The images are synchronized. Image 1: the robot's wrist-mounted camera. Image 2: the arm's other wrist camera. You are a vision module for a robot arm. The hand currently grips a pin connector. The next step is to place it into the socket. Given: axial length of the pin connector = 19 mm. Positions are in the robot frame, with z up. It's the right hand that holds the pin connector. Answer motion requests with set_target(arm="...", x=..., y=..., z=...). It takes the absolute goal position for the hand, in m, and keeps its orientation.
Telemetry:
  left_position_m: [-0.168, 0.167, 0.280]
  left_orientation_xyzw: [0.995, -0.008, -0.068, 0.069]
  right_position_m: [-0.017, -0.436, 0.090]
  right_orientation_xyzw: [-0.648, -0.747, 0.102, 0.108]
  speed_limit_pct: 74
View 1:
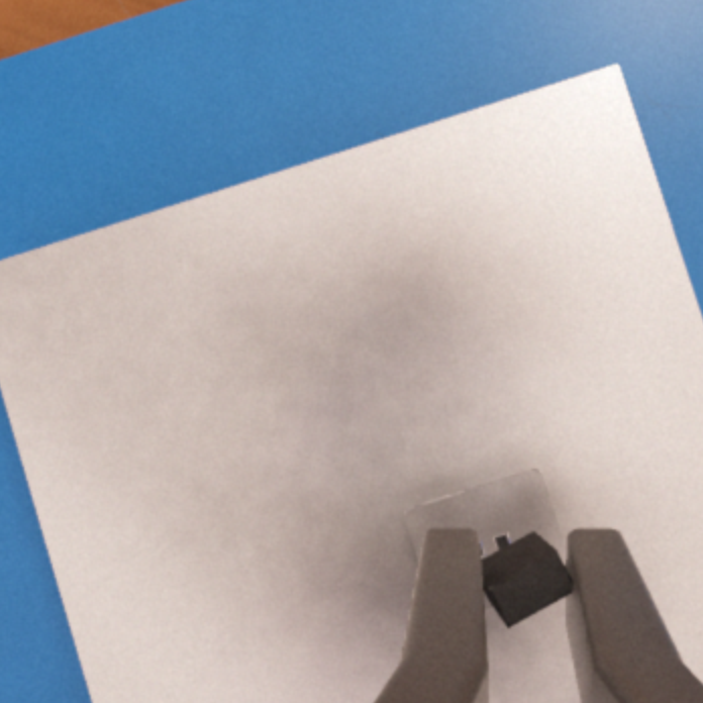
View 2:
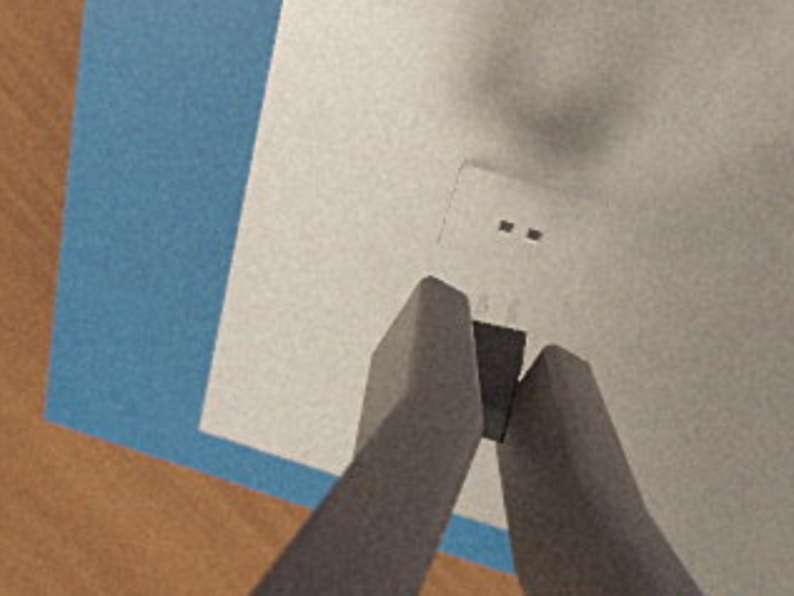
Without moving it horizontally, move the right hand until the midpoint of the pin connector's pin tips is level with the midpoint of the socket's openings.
set_target(arm="right", x=-0.017, y=-0.436, z=0.078)
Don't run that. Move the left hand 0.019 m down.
set_target(arm="left", x=-0.168, y=0.167, z=0.261)
